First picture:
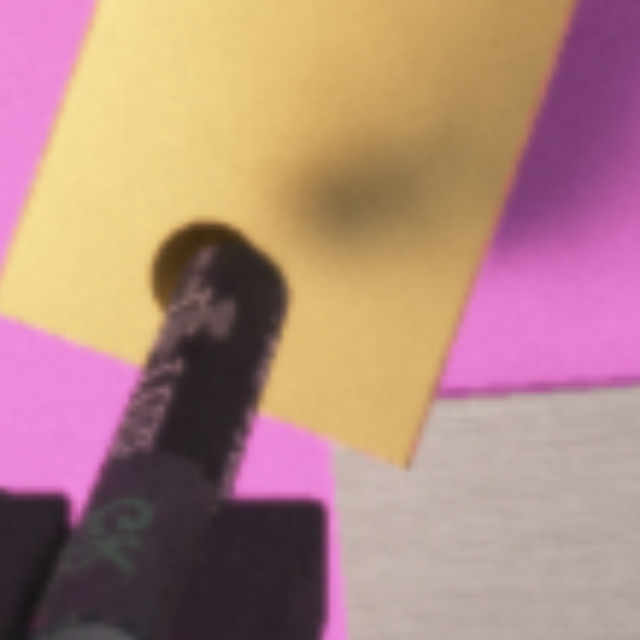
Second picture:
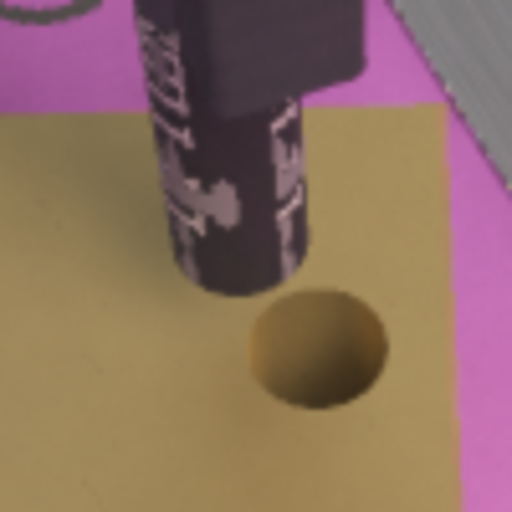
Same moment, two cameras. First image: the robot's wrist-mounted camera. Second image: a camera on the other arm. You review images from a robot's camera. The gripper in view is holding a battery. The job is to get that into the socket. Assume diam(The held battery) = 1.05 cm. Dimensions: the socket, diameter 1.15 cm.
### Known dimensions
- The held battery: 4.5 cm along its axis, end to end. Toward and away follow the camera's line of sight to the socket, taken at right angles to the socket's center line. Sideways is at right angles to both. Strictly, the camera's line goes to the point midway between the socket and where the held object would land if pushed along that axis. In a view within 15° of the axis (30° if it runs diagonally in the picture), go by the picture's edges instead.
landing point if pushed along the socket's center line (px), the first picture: [258, 236]
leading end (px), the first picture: [234, 296]
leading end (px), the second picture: [240, 243]
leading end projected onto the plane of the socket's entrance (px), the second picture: [249, 314]
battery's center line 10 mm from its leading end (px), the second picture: [231, 159]
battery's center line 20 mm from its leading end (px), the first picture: [179, 445]
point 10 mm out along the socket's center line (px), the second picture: [313, 276]
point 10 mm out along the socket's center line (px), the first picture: [179, 341]
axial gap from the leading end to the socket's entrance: 9.8 mm
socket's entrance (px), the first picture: [207, 278]
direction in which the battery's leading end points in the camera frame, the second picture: [0.03, 0.43, 0.90]
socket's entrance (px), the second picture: [317, 347]

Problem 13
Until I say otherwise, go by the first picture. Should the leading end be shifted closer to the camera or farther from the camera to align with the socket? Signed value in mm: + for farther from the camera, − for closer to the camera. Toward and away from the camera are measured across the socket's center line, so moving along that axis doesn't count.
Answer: +5.8
